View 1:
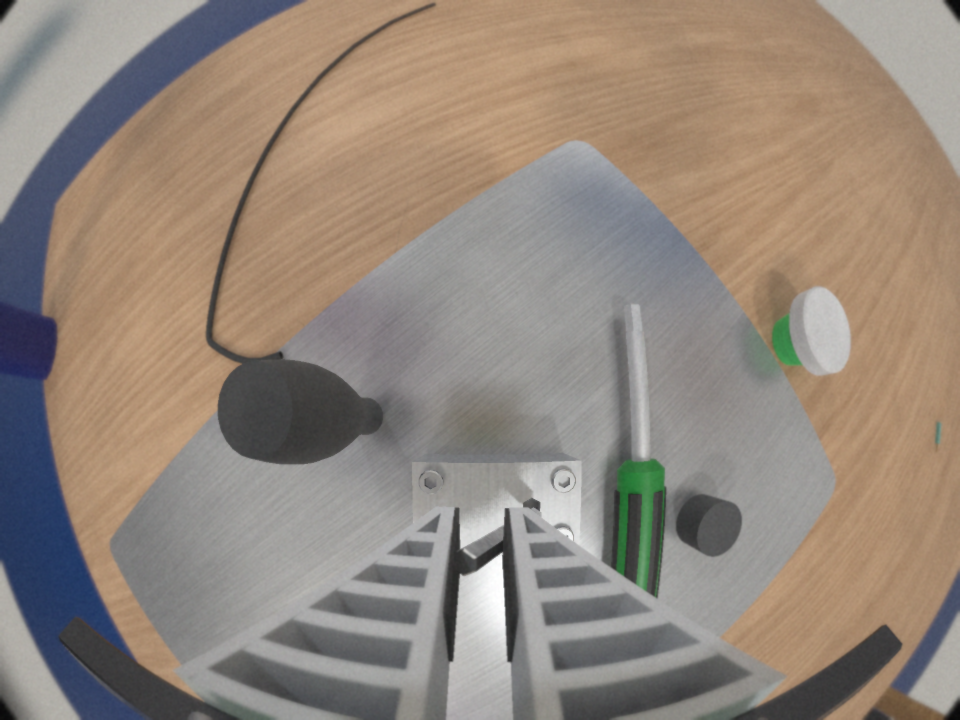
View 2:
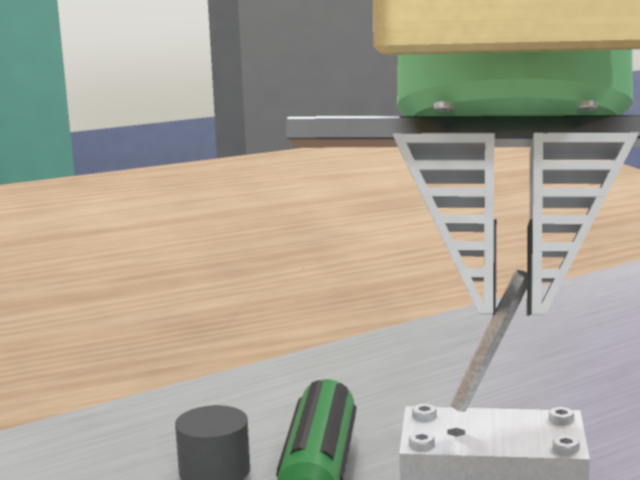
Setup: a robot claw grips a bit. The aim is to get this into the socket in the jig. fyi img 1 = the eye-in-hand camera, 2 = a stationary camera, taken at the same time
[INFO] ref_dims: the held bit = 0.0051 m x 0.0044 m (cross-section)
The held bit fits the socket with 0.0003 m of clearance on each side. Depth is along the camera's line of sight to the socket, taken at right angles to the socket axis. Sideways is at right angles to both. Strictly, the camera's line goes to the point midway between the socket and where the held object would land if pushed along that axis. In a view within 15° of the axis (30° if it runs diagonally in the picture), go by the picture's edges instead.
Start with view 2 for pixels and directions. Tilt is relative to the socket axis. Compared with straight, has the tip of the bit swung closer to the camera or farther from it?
farther
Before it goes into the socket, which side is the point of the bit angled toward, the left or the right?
It's angled toward the left.
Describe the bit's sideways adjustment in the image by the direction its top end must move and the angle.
Left, 23°
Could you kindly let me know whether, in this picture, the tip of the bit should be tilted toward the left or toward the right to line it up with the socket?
The tip should be tilted toward the right.
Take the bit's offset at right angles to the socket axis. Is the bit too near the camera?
No
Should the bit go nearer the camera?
Yes
